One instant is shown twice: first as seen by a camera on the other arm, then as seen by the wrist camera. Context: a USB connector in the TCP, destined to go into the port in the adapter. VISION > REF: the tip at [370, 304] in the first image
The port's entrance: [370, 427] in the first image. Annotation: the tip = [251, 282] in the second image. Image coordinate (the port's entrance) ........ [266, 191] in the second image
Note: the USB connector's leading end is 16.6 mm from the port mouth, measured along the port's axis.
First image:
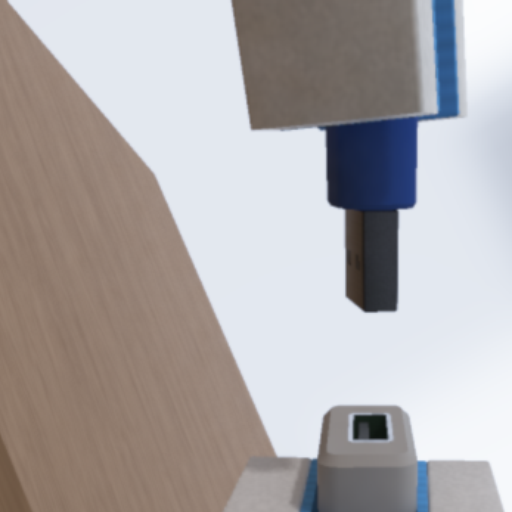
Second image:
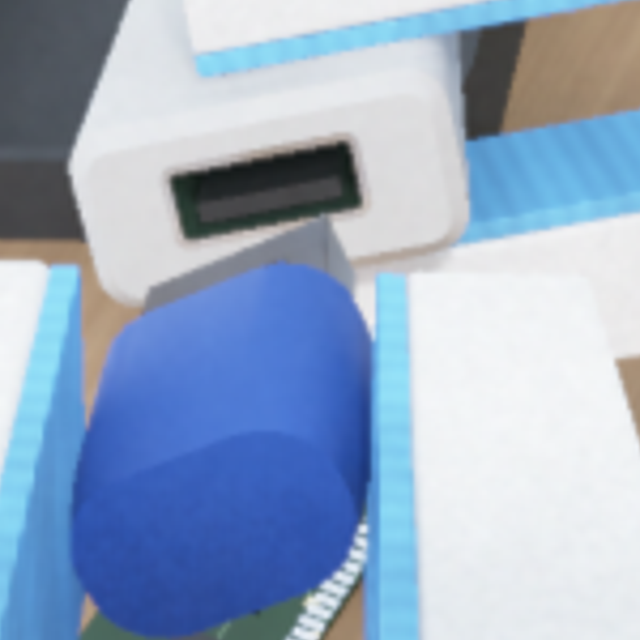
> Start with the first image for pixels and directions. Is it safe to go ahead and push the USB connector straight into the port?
No. Twist the USB connector 11.6° clockwise, as seen from its back end. Then guide it straight in.
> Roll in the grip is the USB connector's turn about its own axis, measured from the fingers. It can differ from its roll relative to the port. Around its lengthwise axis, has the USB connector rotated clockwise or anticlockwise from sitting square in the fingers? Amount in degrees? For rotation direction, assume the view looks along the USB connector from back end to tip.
anticlockwise, 25.1°
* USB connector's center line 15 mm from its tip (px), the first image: [370, 180]
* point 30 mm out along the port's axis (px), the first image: [369, 194]
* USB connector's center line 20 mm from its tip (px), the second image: [230, 423]
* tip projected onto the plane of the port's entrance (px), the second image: [265, 190]
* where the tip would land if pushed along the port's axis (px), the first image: [371, 427]
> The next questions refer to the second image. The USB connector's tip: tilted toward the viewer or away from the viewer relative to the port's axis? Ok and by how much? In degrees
0.0°
